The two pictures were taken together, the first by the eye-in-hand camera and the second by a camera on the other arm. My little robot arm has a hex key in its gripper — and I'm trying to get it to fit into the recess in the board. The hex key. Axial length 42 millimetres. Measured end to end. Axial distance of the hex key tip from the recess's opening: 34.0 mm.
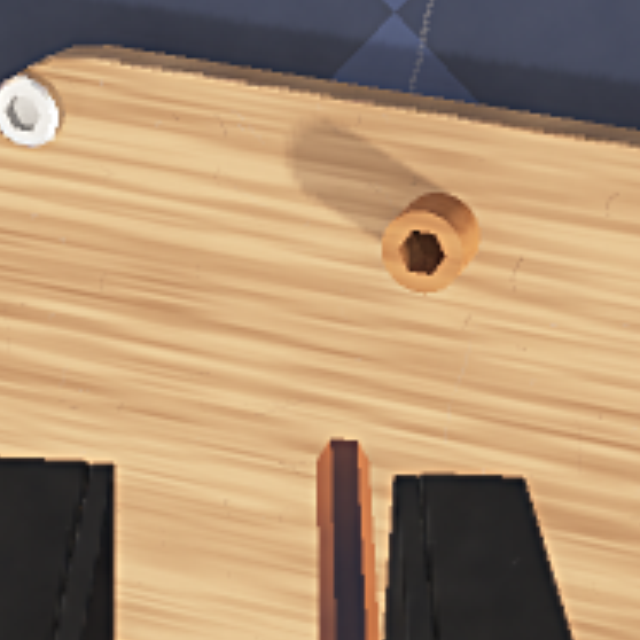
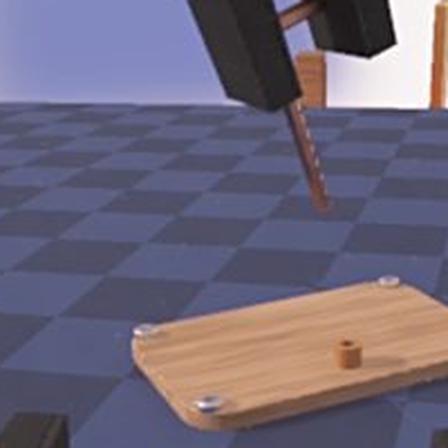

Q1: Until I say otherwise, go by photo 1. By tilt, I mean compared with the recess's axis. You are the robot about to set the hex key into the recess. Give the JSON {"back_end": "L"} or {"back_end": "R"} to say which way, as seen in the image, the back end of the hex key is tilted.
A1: {"back_end": "R"}

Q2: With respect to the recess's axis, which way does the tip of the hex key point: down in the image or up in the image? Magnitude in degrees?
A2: 1° up

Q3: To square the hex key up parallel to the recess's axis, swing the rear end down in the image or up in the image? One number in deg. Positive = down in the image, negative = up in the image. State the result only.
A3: -1

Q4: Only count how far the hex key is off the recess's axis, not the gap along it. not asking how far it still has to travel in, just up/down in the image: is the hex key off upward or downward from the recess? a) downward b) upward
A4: a

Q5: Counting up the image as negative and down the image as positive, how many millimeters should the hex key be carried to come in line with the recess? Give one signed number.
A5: -4.3 mm

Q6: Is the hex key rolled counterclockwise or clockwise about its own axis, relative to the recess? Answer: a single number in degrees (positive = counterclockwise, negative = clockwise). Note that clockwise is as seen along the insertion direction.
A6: 1
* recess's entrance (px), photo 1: [421, 252]
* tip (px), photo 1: [343, 459]
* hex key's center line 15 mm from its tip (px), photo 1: [346, 553]
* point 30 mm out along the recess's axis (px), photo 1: [304, 377]
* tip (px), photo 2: [323, 207]
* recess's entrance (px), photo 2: [348, 343]
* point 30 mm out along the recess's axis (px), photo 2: [349, 225]
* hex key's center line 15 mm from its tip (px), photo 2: [304, 146]
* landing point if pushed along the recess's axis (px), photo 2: [324, 341]
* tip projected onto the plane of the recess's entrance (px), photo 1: [469, 305]

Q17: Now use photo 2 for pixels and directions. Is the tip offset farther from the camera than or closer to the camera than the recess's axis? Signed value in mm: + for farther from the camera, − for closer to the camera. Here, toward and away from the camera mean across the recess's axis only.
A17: 1.2

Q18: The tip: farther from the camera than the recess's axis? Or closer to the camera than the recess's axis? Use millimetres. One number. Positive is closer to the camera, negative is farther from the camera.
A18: -1.2
